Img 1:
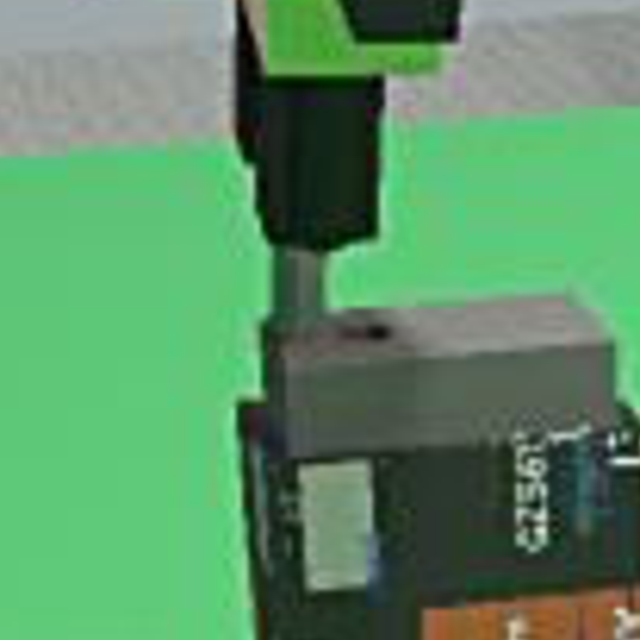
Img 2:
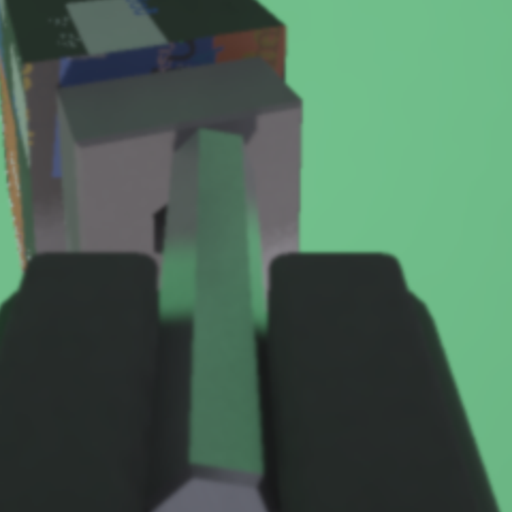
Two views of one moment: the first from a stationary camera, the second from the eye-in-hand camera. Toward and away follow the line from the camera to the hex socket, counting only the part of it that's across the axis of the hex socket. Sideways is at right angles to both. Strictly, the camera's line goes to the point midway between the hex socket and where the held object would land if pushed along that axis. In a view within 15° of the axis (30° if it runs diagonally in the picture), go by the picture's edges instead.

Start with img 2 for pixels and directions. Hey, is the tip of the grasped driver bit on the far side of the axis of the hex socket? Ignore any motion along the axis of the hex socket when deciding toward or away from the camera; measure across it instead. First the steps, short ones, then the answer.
Img 2: tip at (213, 160), hex socket at (190, 225)
Img 1: tip at (297, 324), hex socket at (360, 333)
Let g be the gap along the axis, d the offset away from img 2's camera, and s the offset to the right in img 2
s ≈ 4.6 mm
In img 2 it looks -3.7 mm out along the axis: 0.63 g + 0.77 d - 0.04 s = -3.7
In img 1 it looks 1.3 mm out along the axis: 0.96 g + 0.15 d + 0.23 s = 1.3
Solving: g = 1.1 mm, d = -5.5 mm
=> no
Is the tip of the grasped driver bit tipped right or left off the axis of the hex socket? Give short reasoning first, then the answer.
Tip at (213, 160)
30 mm back along its center line: (213, 492)
If it were straight, that would be at (395, 445)
The difference has a component of 183.4 px left
At about 19.24 px/mm, that's 183.4 / 19.24 = 9.5 mm
Its rear end leans asin(9.5 / 30) = 18° that way, so its tip points right
=> right
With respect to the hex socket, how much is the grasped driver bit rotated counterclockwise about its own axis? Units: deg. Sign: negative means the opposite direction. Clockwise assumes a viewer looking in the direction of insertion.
18
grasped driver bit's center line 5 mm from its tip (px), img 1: (298, 287)
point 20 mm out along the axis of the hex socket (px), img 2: (278, 397)
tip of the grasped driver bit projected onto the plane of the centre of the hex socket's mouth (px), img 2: (209, 154)
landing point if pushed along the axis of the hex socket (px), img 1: (298, 334)
